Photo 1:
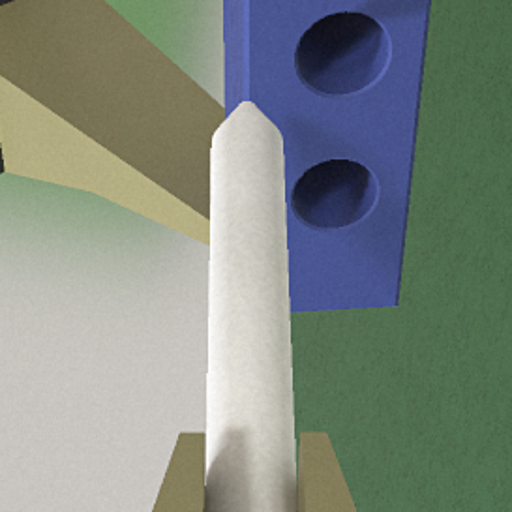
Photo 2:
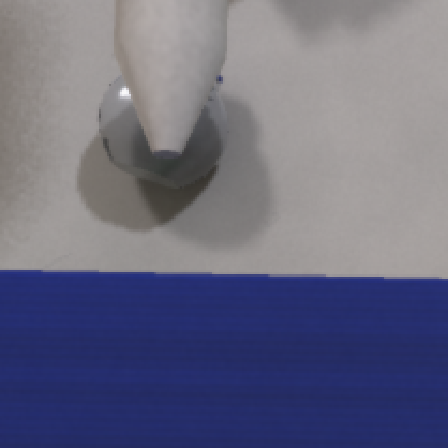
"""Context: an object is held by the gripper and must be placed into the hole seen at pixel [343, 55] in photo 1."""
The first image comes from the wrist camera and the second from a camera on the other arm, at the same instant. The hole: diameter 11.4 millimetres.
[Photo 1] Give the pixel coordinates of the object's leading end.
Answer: (246,108)
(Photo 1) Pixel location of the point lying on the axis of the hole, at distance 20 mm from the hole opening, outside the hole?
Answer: (364,150)
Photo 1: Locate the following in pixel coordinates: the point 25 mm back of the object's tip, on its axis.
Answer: (248,241)
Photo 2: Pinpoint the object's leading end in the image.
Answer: (166,154)
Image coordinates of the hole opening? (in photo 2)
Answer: (164,314)
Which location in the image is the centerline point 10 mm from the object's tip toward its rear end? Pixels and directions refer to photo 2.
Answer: (171,21)
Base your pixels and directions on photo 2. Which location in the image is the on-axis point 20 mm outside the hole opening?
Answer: (172,78)
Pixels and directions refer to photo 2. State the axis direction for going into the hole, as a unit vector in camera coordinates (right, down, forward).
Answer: [-0.02, 0.99, -0.12]
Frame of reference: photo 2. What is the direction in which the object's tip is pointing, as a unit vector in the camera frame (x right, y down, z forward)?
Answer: [-0.03, 1.00, -0.05]
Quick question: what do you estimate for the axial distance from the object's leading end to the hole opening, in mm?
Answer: 9
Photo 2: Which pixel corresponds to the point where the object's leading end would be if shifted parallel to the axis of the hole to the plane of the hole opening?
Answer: (163,269)
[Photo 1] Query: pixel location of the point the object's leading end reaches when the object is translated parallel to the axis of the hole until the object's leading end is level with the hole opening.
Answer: (241,68)
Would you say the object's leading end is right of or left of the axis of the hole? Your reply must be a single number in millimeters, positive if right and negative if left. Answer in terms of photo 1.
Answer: -13
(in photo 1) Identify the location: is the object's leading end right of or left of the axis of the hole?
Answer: Left
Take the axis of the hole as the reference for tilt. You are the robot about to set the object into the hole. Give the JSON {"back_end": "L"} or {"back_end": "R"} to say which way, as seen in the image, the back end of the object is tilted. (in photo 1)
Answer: {"back_end": "L"}
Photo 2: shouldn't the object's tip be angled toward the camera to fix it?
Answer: yes
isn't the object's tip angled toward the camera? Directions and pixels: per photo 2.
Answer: no
